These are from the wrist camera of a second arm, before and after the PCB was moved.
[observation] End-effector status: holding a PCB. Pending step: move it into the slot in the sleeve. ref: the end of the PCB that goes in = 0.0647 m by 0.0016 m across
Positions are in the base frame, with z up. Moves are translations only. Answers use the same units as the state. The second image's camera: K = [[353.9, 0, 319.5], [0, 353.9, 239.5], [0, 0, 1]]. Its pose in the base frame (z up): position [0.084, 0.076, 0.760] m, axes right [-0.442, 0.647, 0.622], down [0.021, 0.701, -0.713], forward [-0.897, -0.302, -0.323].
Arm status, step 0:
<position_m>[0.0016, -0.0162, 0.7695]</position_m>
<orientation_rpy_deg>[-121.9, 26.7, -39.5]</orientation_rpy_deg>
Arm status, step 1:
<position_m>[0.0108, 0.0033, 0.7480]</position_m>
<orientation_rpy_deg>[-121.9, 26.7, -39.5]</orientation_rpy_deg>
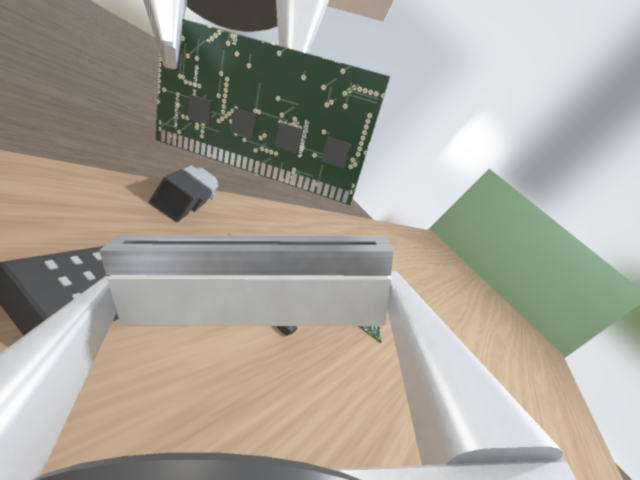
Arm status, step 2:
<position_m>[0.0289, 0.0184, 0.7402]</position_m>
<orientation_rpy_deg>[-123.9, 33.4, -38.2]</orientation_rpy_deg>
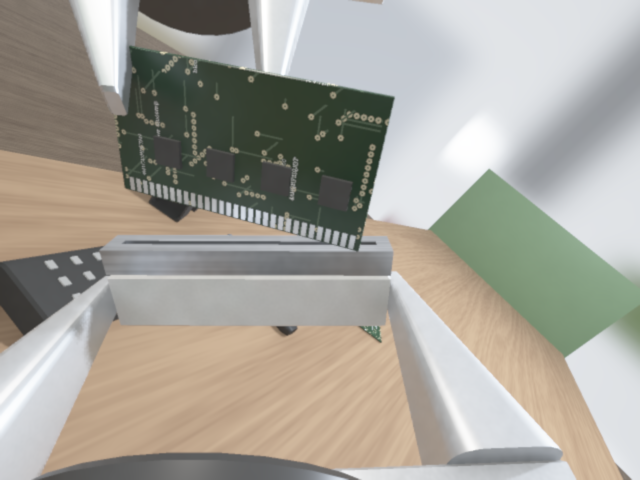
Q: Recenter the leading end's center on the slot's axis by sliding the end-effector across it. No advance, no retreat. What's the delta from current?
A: [0.0000, 0.0035, 0.0022]

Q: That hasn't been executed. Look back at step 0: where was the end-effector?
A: [0.0016, -0.0162, 0.7695]
